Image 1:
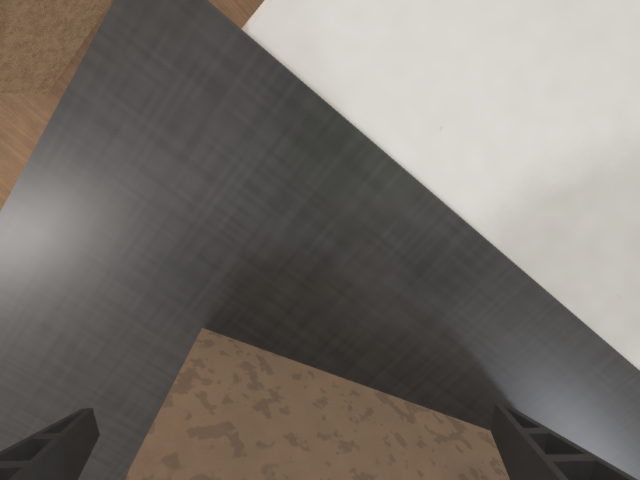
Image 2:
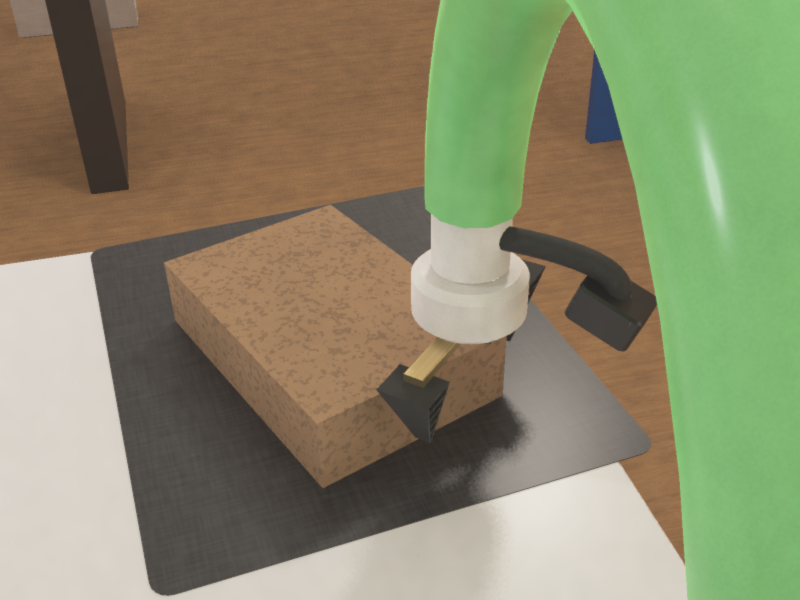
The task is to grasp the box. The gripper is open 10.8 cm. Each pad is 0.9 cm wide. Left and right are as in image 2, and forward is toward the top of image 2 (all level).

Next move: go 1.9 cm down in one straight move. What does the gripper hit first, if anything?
Nothing
